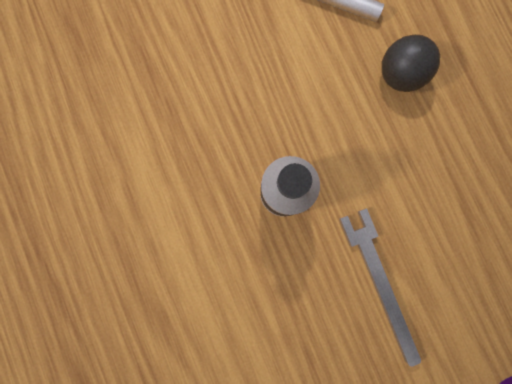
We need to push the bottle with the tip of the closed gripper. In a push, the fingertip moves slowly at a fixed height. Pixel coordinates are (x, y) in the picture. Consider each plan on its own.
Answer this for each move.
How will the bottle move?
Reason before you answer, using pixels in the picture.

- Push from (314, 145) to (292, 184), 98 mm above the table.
Center of mass: (287, 188)
The push is 98 mm up, and the edge of the base is 27 mm past the center of mass.
Tipping takes table friction over about 0.3, and most tables have more.
Answer: It starts to tip over.

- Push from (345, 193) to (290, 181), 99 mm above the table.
Center of mass: (287, 188)
The push is 99 mm up, and the edge of the base is 27 mm past the center of mass.
Tipping takes table friction over about 0.3, and most tables have more.
Answer: It starts to tip over.
